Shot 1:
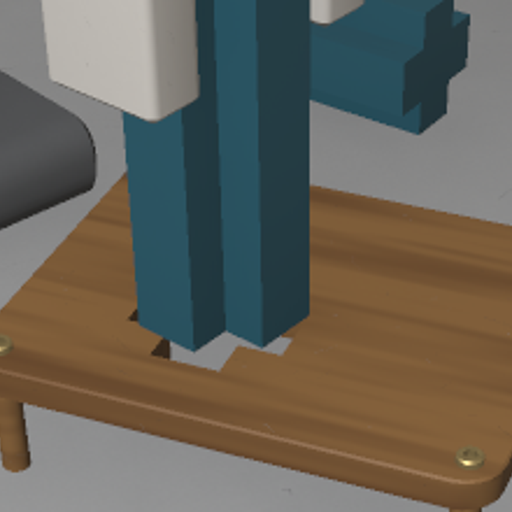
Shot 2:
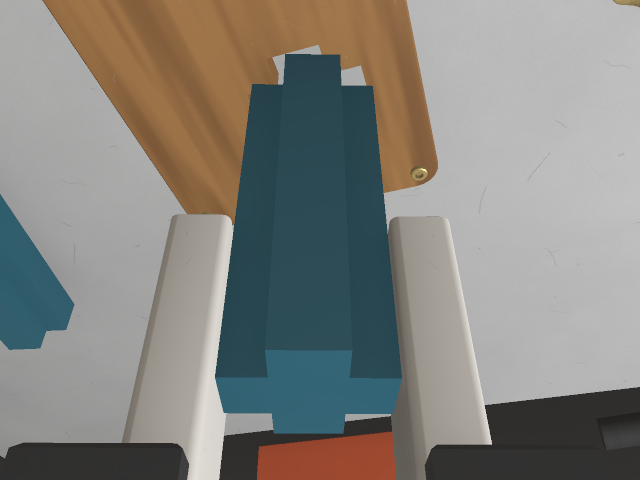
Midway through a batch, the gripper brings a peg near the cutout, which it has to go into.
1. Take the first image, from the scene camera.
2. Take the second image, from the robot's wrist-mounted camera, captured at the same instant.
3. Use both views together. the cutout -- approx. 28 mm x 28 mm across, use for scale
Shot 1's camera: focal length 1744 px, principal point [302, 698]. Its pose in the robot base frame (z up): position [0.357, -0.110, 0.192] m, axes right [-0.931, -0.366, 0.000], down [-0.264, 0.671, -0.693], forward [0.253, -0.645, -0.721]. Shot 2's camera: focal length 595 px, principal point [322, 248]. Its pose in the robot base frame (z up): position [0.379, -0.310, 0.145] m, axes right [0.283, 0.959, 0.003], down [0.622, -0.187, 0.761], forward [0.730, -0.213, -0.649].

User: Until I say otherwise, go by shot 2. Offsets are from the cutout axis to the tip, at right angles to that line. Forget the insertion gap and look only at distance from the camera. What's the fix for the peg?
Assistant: Move it away from the camera.

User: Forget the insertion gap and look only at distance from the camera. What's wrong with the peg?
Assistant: Too close to the camera.

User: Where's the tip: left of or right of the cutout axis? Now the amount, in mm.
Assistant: 0 mm

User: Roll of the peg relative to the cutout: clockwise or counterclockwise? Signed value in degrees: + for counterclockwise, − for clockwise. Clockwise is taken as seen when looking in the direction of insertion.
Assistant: -18

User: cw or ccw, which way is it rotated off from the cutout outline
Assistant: cw

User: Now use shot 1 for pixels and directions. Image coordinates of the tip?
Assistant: [222, 301]

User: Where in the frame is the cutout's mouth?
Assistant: [218, 317]

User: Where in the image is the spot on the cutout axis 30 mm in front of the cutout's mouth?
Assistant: [211, 154]

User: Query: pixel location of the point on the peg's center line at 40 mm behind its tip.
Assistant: [213, 73]

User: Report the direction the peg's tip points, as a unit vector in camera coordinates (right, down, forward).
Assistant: [0.00, 0.69, 0.72]

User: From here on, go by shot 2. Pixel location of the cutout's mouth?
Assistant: [310, 101]

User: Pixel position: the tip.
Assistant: [312, 106]

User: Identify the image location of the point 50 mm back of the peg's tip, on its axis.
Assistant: [310, 273]

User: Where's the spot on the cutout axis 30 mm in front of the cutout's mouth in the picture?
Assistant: [309, 187]

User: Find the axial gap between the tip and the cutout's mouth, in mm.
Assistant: 4 mm

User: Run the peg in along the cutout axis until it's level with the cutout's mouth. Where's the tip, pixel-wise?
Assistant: [312, 96]

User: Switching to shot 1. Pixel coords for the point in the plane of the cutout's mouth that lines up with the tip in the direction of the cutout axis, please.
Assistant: [222, 321]
